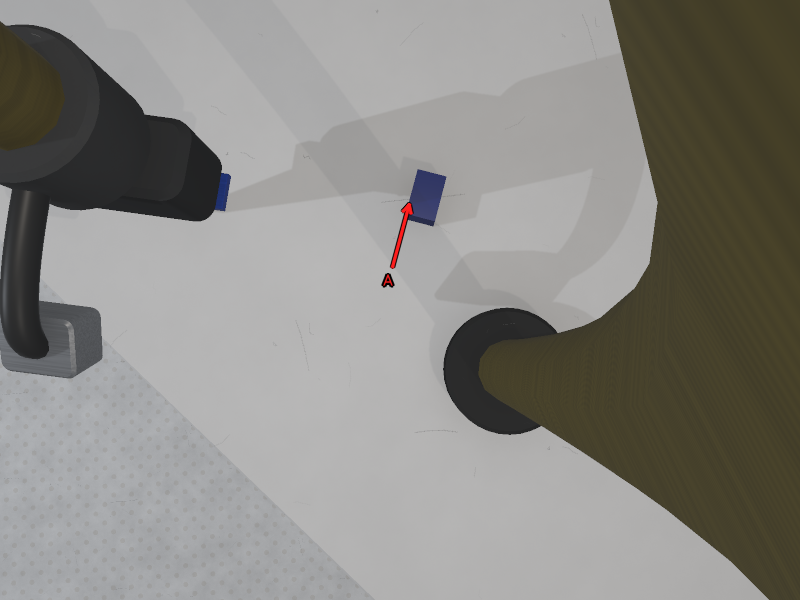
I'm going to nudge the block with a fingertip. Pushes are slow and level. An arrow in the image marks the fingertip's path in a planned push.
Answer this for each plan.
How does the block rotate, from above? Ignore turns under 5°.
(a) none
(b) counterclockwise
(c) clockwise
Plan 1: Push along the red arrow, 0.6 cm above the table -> c
